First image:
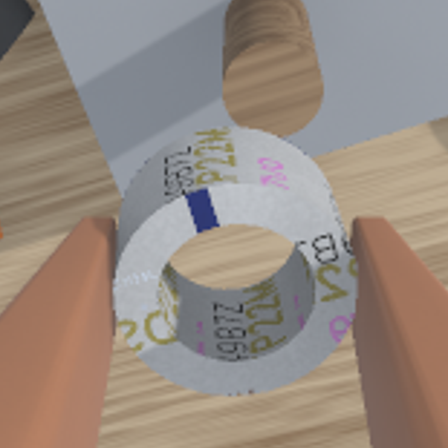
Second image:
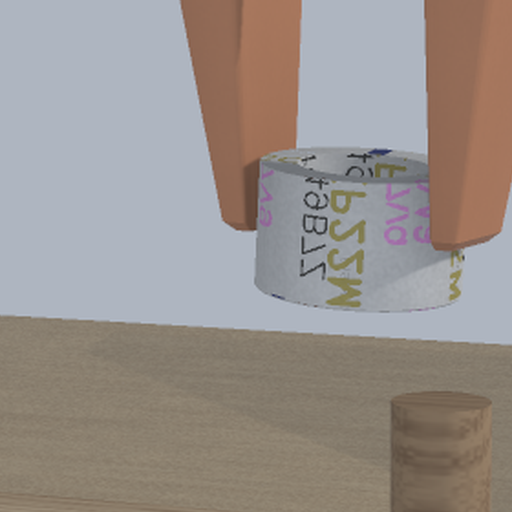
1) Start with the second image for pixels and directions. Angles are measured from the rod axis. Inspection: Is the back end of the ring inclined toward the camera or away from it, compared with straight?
The back end is inclined 2° toward the camera.
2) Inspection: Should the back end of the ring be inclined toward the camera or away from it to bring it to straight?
The back end should be inclined 2° away from the camera.
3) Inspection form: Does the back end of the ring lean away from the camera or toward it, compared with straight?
The back end leans 2° toward the camera.
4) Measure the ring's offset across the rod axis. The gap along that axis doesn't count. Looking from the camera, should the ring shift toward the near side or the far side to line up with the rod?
Far side
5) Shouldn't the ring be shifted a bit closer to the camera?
No
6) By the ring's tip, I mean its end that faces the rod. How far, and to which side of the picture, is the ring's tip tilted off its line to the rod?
3° to the left
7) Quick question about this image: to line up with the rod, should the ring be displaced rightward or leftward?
It should be displaced rightward.
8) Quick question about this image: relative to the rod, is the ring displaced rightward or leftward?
It's displaced leftward.
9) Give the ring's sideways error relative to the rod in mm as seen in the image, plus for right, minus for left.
-12.8 mm
